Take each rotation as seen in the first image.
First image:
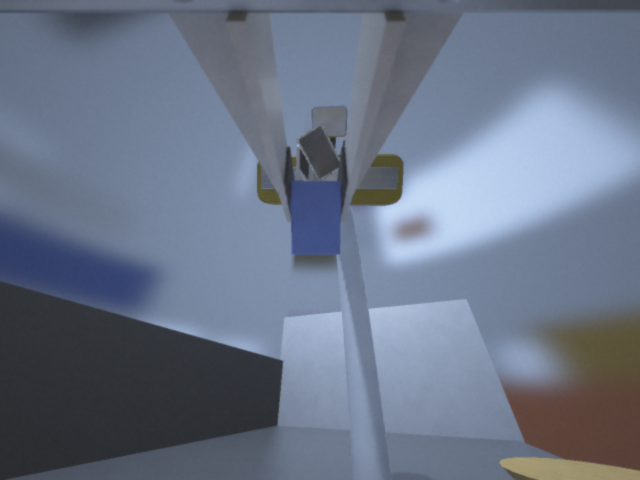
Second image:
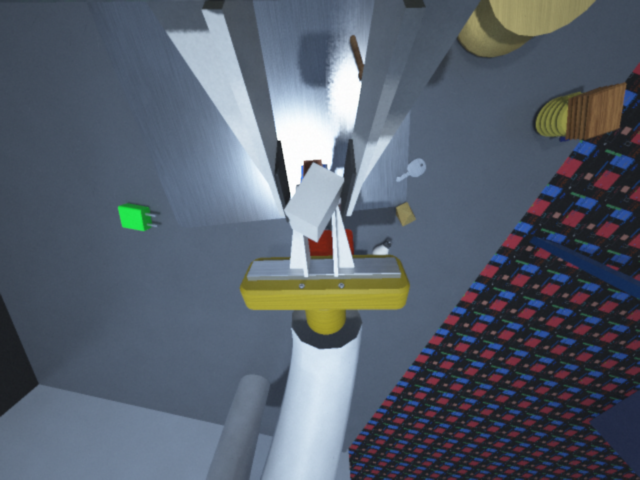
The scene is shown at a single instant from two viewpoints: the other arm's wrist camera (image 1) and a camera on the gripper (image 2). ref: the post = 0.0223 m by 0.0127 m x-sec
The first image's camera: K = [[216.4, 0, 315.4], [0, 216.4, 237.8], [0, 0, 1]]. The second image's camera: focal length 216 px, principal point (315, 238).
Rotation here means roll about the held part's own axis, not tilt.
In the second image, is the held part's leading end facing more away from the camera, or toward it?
Away
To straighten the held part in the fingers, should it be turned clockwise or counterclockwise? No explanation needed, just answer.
Clockwise
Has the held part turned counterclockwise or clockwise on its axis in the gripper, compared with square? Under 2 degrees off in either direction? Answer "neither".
Counterclockwise
